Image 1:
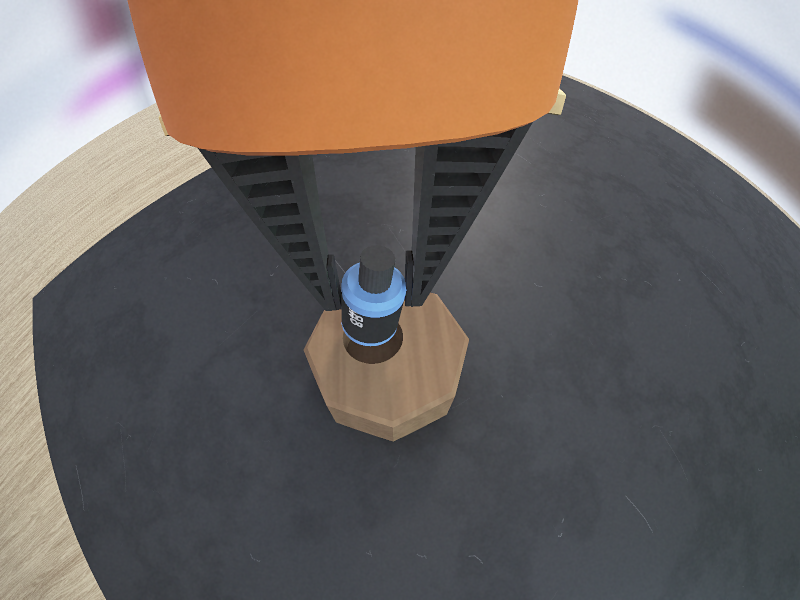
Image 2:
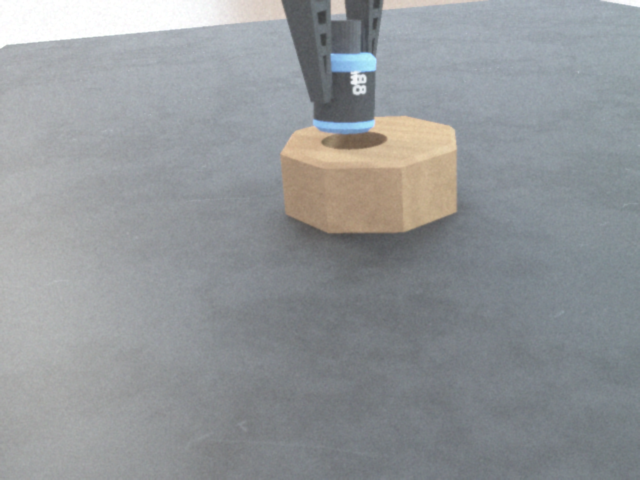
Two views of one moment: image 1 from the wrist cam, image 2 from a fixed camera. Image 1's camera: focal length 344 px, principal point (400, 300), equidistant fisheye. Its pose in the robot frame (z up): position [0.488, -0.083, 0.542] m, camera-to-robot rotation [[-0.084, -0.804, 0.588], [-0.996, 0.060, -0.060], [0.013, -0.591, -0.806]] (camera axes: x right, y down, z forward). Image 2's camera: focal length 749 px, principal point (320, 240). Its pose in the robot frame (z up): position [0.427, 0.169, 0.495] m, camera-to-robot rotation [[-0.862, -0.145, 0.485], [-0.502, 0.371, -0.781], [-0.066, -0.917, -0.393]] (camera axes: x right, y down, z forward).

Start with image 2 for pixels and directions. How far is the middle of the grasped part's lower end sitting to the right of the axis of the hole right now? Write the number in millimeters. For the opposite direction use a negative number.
-3.9
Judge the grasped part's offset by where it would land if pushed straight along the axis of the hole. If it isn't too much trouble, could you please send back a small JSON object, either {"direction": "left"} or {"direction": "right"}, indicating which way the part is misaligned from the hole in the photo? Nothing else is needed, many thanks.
{"direction": "left"}
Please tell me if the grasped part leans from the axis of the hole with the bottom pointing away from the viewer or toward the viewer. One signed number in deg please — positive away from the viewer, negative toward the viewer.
-6
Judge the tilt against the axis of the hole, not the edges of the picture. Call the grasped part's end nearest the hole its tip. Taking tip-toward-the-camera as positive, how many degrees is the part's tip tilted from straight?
6 degrees
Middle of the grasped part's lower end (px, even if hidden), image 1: (369, 324)
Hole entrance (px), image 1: (372, 336)
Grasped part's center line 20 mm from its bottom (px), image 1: (372, 295)
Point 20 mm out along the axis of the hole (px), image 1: (370, 309)
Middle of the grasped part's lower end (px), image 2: (343, 129)
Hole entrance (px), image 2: (354, 140)
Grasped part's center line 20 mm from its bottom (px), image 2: (344, 77)
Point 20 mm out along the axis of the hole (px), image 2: (351, 88)
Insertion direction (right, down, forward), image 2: [0.07, 0.92, 0.39]
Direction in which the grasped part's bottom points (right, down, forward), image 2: [0.00, 0.96, 0.29]
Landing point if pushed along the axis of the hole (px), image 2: (344, 140)
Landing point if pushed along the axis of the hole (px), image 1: (369, 329)
